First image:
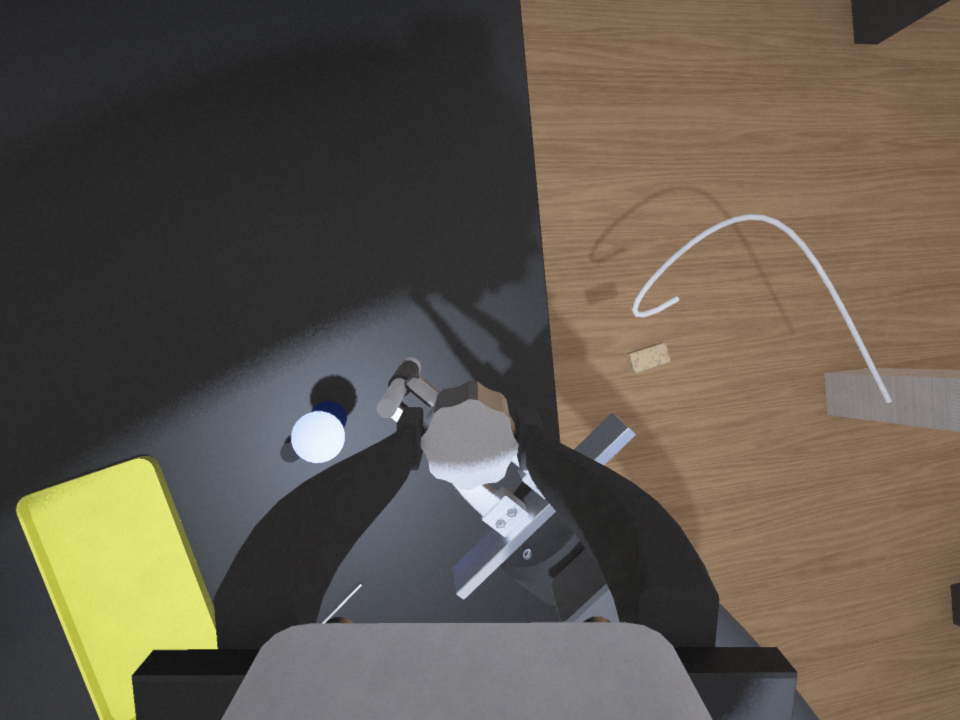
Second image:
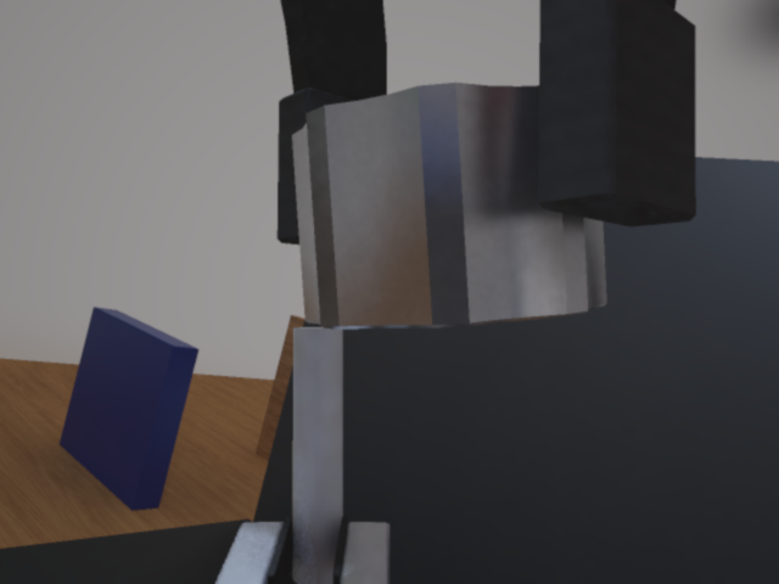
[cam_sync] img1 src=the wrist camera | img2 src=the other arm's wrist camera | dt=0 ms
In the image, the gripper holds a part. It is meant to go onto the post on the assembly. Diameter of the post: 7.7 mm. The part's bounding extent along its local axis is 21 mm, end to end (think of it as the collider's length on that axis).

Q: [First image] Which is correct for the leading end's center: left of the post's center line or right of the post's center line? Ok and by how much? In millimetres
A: Right, 32 mm
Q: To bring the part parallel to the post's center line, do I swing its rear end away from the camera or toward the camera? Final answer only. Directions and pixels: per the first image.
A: Toward
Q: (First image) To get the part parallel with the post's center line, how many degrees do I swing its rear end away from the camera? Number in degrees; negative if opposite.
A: -5
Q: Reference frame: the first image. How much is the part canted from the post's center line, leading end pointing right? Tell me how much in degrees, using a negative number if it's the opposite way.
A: -1
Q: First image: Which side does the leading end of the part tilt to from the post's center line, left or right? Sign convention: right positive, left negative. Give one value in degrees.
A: -1
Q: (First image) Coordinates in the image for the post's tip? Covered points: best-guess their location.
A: [386, 408]
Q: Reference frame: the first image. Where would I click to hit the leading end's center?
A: [469, 422]
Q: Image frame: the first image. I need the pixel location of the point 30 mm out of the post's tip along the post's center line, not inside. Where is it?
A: [372, 432]
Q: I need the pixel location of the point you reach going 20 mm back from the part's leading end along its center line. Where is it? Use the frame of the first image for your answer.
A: [469, 444]
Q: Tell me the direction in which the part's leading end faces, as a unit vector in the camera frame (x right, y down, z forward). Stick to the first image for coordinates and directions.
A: [-0.01, -0.26, 0.97]
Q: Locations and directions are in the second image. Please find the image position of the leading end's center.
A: [452, 313]
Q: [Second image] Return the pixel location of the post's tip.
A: [318, 327]
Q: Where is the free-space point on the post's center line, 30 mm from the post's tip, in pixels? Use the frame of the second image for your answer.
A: [318, 136]
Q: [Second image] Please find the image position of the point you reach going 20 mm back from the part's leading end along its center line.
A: [442, 138]
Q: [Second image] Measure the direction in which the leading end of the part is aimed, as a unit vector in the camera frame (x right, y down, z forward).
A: [0.06, 1.00, 0.05]
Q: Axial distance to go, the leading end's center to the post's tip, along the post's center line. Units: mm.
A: 2 mm
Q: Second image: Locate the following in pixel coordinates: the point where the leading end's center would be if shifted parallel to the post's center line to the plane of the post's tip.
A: [452, 335]
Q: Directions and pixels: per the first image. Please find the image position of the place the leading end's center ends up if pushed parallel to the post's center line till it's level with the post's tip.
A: [469, 421]
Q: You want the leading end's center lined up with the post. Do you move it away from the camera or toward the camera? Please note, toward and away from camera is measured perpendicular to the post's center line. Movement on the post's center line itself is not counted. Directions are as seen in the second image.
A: Away
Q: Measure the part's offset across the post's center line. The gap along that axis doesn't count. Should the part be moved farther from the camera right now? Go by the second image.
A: Yes
